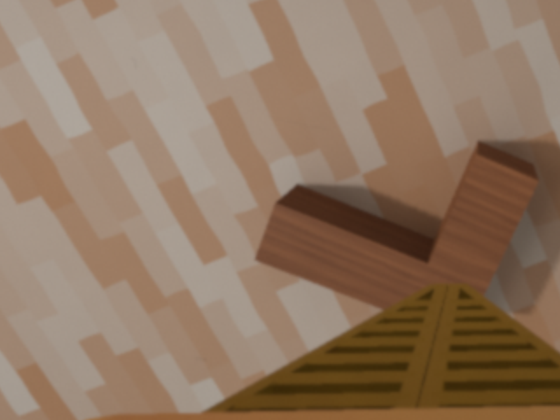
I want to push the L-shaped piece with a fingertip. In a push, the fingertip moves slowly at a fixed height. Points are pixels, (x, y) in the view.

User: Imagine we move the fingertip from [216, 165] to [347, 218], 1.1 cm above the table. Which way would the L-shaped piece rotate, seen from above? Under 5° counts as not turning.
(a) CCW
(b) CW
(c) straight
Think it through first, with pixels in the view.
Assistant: In the view, it goes mostly right.
The center of mass is at [414, 243].
The push's line passes through the center of mass.
Pushing right, through the center of mass, slides it with almost no turn.
Answer: c
